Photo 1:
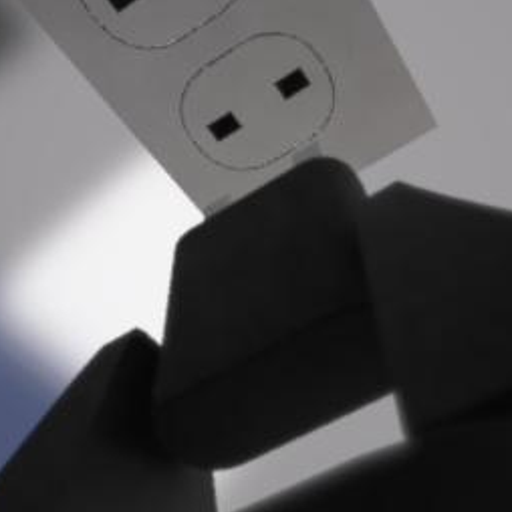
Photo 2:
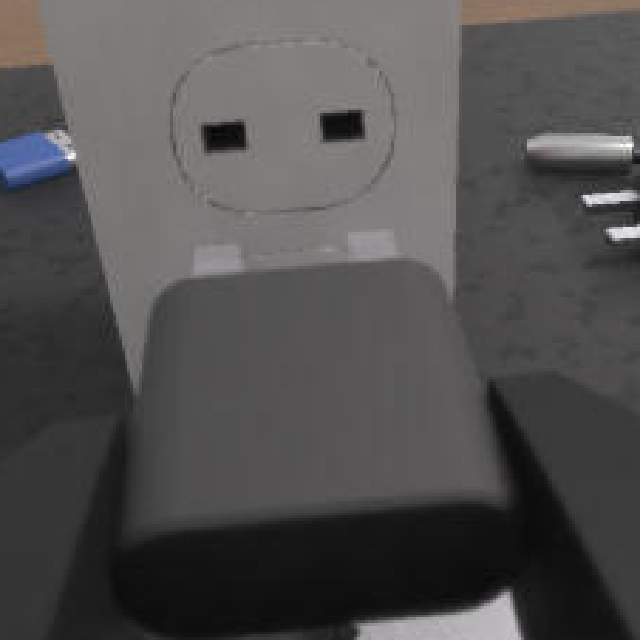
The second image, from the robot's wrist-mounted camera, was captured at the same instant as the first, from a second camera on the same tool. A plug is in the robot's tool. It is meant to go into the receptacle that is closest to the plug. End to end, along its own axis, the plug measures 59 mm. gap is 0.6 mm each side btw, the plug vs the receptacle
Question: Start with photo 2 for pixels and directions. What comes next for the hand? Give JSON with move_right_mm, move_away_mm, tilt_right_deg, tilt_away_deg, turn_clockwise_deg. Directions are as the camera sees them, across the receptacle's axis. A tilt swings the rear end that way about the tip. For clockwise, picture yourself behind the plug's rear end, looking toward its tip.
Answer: {"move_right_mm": 0.0, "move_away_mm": -0.4, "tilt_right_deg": 0, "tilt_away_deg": 0, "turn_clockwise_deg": 0}
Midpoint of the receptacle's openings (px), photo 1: (257, 105)
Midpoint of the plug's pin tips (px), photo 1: (264, 180)
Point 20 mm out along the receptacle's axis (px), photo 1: (261, 137)
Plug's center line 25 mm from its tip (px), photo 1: (271, 248)
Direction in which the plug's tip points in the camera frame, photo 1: [-0.08, -0.52, 0.85]
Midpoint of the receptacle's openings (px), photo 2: (283, 132)
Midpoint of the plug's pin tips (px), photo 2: (294, 249)
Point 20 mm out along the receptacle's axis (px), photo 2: (288, 179)
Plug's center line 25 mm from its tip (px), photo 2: (303, 352)
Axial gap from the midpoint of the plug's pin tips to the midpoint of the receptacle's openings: 42 mm
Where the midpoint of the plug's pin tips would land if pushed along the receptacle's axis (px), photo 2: (283, 134)
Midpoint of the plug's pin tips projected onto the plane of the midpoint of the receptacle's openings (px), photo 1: (257, 104)

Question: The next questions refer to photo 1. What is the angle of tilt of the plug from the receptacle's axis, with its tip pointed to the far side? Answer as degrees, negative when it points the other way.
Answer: 0
